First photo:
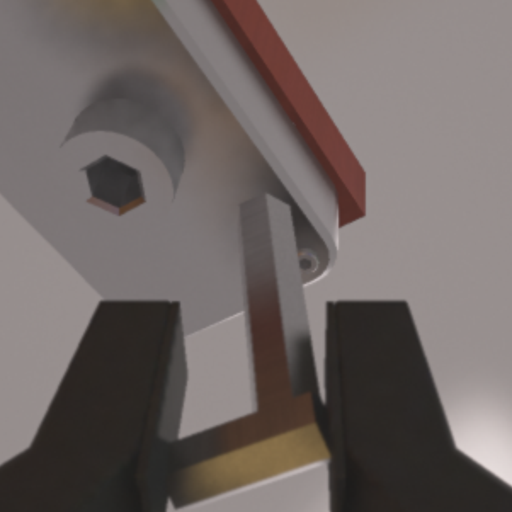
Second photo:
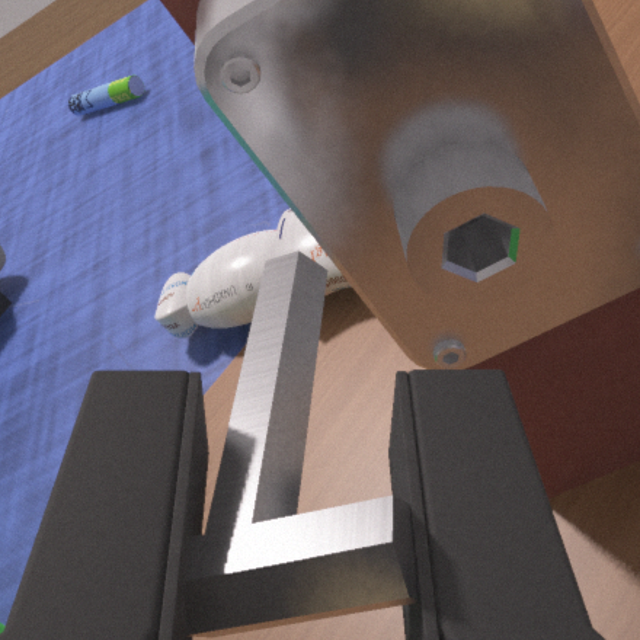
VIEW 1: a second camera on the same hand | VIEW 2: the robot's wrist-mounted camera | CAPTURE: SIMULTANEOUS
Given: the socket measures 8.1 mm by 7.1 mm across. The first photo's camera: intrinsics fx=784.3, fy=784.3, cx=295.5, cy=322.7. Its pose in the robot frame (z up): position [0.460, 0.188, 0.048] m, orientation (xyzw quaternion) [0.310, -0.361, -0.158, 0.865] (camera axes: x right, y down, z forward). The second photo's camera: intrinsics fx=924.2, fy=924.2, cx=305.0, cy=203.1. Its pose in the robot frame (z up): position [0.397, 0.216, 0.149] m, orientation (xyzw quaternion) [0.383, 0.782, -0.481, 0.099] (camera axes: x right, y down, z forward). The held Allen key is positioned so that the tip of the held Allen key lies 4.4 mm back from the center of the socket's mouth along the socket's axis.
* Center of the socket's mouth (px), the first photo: (112, 186)
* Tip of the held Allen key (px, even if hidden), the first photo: (262, 214)
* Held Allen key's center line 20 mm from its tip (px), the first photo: (275, 320)
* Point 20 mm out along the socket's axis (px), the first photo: (72, 278)
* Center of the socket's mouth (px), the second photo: (480, 248)
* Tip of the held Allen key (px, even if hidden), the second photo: (295, 277)
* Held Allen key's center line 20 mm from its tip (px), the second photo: (271, 413)
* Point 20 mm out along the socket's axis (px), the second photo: (528, 378)
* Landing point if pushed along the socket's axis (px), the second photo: (292, 251)
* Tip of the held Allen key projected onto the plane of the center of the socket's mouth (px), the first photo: (266, 196)
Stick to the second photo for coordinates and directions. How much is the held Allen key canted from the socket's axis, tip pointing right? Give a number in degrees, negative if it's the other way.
9
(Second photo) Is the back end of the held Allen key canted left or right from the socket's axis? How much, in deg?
9 deg left
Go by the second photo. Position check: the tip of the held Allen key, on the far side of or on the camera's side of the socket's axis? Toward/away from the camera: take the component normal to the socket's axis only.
Camera's side
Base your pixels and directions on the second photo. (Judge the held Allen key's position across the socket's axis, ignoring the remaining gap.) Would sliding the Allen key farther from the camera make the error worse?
No
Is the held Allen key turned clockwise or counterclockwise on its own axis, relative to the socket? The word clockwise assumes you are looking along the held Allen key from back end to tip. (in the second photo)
Clockwise
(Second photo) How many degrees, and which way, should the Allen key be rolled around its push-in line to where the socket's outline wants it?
8° counterclockwise.
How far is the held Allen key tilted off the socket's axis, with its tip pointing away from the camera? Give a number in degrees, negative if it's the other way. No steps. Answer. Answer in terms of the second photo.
5
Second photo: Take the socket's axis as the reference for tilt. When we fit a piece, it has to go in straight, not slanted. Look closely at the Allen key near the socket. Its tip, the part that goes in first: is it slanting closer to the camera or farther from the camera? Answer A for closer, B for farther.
B
